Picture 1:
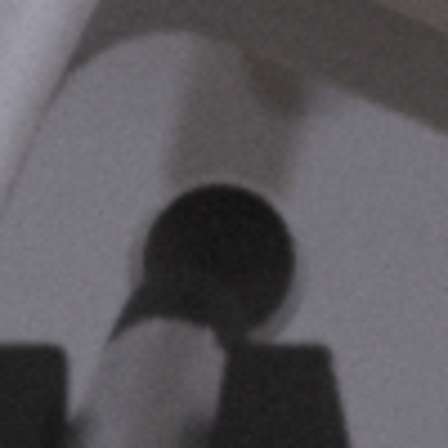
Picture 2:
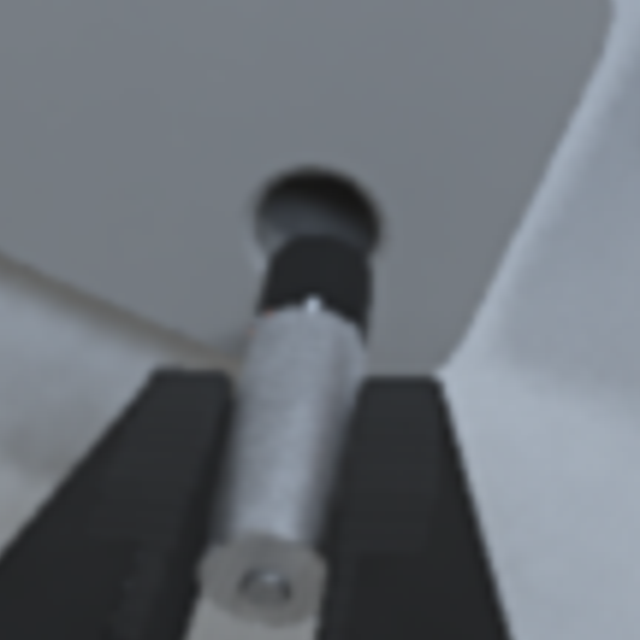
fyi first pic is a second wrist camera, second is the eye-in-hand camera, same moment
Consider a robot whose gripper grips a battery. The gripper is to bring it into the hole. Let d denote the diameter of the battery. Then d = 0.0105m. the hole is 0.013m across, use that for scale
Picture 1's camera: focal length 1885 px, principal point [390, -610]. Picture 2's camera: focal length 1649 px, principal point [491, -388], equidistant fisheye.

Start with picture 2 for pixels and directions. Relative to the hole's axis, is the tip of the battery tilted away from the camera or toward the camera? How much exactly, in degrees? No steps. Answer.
6.5° toward

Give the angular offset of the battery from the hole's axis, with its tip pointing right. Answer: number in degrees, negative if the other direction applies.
-2.9

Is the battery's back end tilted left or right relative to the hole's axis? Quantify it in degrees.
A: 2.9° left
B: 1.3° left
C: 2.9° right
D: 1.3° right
C

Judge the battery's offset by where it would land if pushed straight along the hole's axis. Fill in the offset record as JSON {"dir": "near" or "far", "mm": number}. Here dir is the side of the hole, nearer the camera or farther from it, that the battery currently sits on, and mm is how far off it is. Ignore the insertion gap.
{"dir": "near", "mm": 1}

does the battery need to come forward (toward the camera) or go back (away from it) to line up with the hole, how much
back, 1 mm

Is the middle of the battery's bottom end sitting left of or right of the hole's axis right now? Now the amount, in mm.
2 mm right

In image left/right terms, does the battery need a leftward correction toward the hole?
Yes
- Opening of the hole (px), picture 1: [218, 267]
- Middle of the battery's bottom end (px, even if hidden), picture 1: [182, 336]
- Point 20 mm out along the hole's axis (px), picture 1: [198, 381]
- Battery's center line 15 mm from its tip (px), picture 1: [159, 406]
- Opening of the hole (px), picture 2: [314, 233]
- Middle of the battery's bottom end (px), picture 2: [320, 276]
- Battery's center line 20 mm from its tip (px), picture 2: [299, 397]
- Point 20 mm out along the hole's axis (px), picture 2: [288, 318]
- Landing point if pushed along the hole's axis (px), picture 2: [333, 229]
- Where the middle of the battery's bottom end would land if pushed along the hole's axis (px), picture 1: [195, 273]
